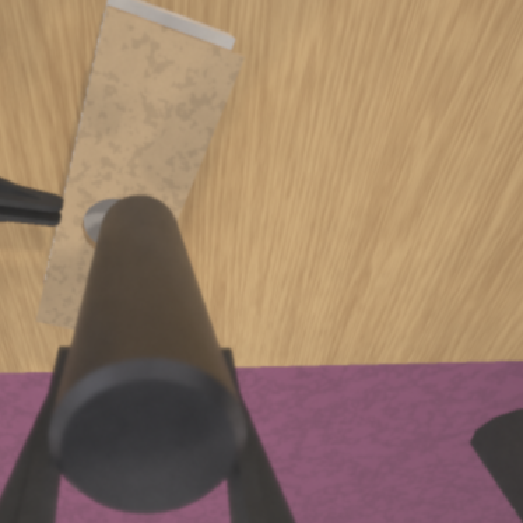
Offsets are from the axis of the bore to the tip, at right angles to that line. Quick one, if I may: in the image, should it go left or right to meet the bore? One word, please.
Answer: left
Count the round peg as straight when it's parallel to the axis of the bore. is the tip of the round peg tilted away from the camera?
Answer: yes
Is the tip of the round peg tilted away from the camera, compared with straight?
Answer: Yes
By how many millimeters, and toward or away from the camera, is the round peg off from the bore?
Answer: 12.8 mm toward the camera.
